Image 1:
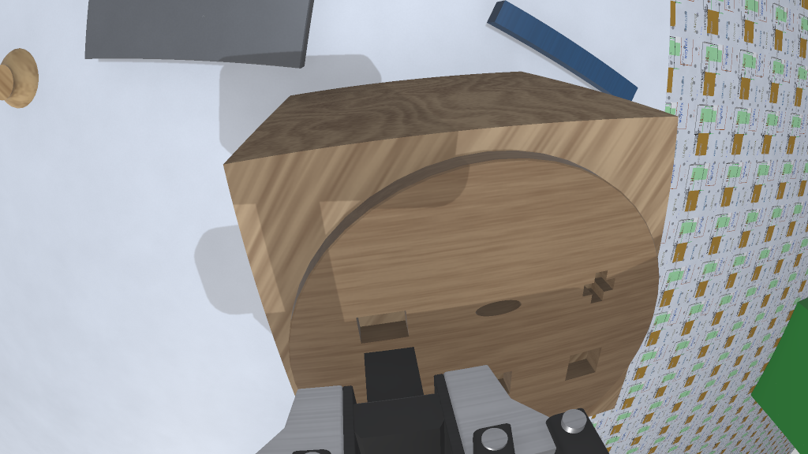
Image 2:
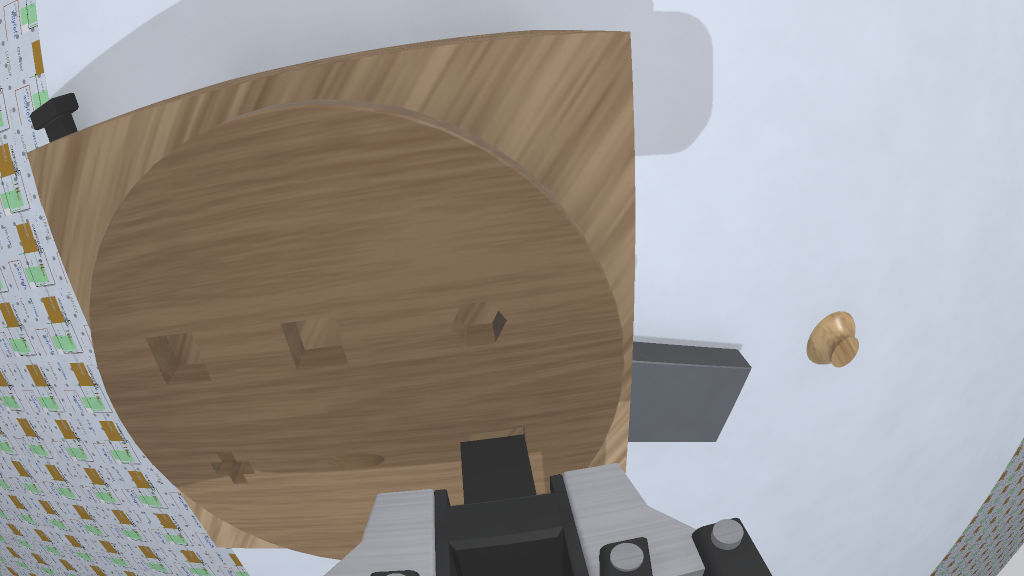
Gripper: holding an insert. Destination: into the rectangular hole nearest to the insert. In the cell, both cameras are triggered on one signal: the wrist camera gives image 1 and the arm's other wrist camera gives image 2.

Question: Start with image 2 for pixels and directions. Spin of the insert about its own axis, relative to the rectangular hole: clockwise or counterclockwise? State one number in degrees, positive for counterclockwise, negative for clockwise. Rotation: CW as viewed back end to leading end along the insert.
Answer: -1
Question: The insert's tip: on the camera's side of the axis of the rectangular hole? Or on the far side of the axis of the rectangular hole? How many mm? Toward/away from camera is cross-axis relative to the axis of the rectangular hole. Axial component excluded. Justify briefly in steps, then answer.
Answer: Image 2: leading end at (494, 453), rectangular hole at (496, 446)
Image 1: leading end at (390, 362), rectangular hole at (383, 327)
Let g be the gap along the axis, d the offset away from image 2's camera, and s the offset to the right in image 2
s ≈ -0.7 mm
In image 2 it looks 1.4 mm out along the axis: 0.7 g + 0.71 d = 1.4
In image 1 it looks 8.8 mm out along the axis: 0.63 g - 0.78 d - 0.01 s = 8.8
Solving: g = 7.4 mm, d = -5.3 mm
Answer: camera's side, 5.3 mm
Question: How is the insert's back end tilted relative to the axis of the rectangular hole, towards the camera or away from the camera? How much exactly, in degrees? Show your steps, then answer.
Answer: Leading end at (494, 453)
20 mm back along its center line: (505, 535)
If it were straight, that would be at (504, 536)
The difference has a component of 1.2 px towards the camera
At about 3.44 px/mm, that's 1.2 / 3.44 = 0.3 mm
Its back end leans asin(0.3 / 20) = 1° that way, so its leading end points away from the camera
Answer: towards, 1°
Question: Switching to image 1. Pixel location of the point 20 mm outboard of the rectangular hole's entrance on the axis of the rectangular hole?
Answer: (391, 384)
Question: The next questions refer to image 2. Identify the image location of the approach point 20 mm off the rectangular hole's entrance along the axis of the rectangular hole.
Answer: (506, 521)
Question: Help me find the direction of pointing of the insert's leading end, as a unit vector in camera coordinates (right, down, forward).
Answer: [-0.11, -0.43, 0.89]
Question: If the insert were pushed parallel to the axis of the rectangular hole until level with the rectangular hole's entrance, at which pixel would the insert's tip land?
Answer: (491, 428)
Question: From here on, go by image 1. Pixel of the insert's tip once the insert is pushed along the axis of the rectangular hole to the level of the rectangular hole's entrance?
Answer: (387, 342)
